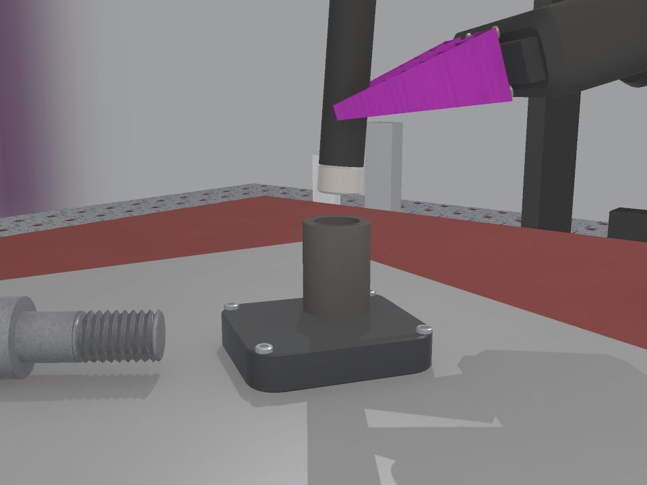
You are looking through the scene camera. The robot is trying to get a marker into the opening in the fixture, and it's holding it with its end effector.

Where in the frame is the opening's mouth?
[336, 220]

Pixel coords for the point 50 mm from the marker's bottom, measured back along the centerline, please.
[347, 69]

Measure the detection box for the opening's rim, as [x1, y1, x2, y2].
[313, 216, 360, 224]

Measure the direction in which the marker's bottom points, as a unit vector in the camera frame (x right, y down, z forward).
[-0.07, 0.99, 0.16]

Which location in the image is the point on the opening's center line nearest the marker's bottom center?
[336, 192]

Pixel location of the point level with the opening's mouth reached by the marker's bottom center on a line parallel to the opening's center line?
[338, 221]

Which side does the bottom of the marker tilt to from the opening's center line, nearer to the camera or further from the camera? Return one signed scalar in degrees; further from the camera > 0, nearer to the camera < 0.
-3.0

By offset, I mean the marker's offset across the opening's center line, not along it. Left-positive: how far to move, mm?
1 mm

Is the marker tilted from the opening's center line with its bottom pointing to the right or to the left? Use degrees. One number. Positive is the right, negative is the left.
-3.8

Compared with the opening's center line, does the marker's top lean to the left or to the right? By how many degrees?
right, 3.8°

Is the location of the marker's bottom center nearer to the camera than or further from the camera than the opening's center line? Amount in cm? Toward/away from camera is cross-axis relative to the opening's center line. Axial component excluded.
Can't tell exactly from this view: somewhere between 0.5 cm nearer and 0.6 cm further. A closer look or another angle would help.
